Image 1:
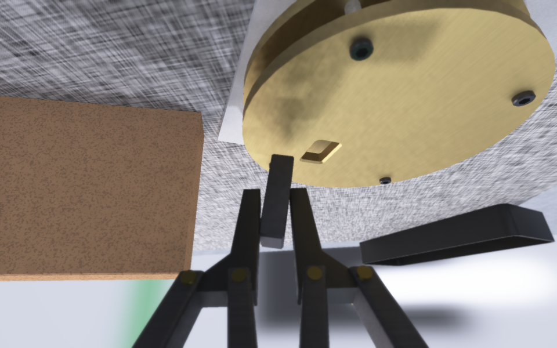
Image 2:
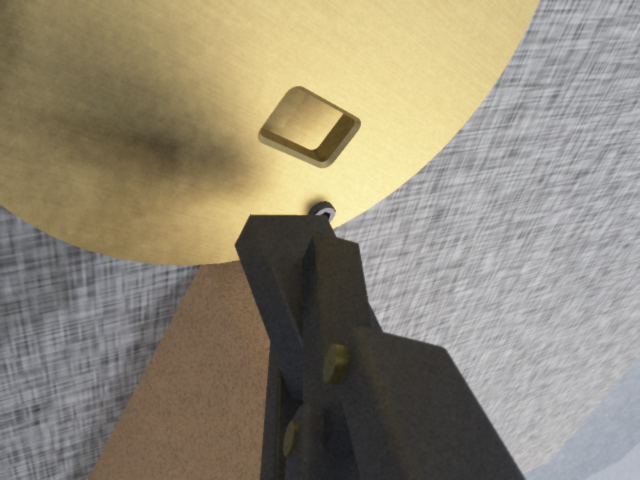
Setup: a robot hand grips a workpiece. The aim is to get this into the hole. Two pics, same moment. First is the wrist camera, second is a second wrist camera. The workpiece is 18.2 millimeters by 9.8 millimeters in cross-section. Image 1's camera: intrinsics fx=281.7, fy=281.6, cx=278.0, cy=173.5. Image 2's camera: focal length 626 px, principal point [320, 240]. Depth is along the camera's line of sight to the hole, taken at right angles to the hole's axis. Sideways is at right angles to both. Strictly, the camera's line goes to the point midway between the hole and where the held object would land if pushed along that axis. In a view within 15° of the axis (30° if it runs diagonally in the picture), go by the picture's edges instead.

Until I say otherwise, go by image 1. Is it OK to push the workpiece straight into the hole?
No. Tilt the workpiece's tail end 9° right and 4° farther from the camera, pivoting on its tip. Roll it 19° clockwise, as seen from its tail end. Move the workpiece 18 mm right and 7 mm farther from the camera. Then slide it straight in.
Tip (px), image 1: [282, 164]
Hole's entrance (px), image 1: [319, 152]
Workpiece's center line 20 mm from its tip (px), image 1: [276, 204]
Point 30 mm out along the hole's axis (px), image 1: [325, 211]
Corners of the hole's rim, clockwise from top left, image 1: [318, 140], [341, 144], [321, 163], [300, 160]
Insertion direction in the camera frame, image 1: [-0.02, -0.90, 0.43]
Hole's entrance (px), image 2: [311, 130]
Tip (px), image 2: [279, 227]
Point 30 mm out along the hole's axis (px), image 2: [389, 223]
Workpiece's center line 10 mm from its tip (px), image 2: [295, 265]
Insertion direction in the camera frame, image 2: [-0.46, -0.65, 0.60]
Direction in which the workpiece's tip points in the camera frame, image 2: [-0.36, -0.76, 0.53]
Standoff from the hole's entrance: 9 mm
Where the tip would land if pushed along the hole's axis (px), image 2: [262, 201]
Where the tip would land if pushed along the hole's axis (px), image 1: [282, 148]
